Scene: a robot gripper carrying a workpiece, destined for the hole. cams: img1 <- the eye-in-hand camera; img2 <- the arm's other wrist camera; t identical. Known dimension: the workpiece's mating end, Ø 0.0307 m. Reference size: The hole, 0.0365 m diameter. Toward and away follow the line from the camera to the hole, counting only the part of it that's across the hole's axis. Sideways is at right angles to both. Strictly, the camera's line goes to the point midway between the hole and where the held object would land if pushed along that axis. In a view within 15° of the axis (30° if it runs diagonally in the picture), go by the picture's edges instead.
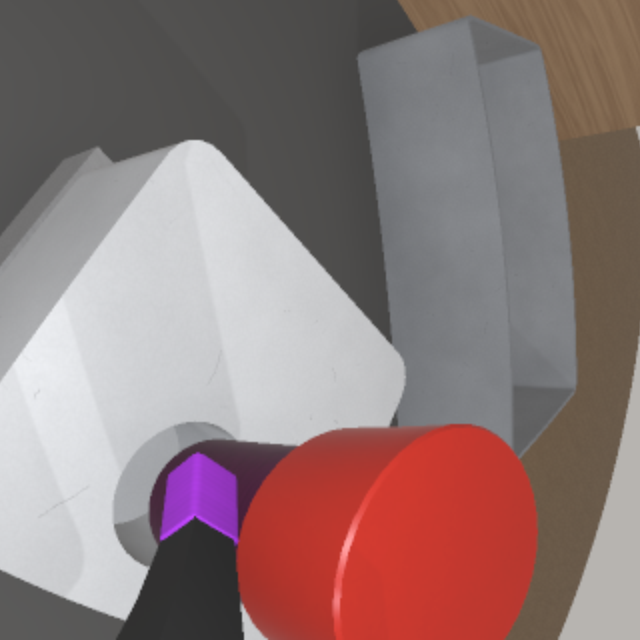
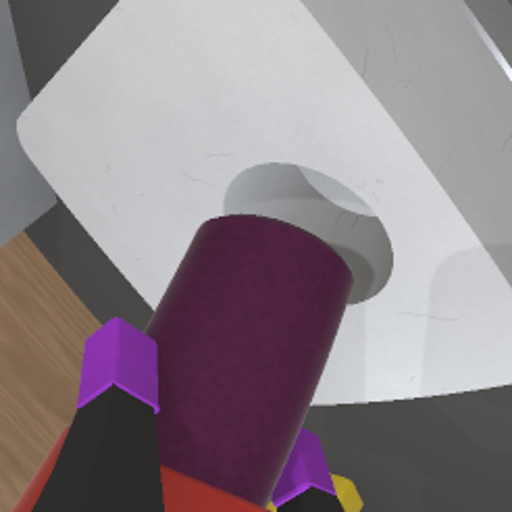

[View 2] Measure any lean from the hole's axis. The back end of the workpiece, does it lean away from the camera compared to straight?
Yes
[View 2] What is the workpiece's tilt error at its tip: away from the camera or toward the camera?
The tip is off by 10° toward the camera.
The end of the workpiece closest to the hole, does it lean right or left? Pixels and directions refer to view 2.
It leans left.
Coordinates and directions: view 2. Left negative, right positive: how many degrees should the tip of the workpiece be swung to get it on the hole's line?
13°
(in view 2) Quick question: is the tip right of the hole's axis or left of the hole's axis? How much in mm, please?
left, 2.5 mm
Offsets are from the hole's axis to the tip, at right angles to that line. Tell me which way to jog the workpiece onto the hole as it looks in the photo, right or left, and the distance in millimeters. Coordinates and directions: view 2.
Right, 2.5 millimeters
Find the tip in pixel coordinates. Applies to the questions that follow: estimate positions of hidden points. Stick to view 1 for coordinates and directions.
(214, 506)
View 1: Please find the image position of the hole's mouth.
(186, 498)
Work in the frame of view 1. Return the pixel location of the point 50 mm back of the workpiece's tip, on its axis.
(371, 551)
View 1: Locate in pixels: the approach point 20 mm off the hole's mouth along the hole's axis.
(246, 529)
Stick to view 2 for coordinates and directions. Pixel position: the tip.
(276, 256)
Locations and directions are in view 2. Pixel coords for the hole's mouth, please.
(303, 240)
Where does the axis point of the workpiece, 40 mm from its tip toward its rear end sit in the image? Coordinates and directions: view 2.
(183, 454)
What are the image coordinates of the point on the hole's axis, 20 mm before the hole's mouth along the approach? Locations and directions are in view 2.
(250, 313)
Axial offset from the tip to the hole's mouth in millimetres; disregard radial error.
6.7 mm
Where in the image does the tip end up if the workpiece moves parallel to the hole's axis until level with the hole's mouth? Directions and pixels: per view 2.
(292, 233)
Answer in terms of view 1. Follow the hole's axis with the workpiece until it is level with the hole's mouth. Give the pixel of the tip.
(195, 497)
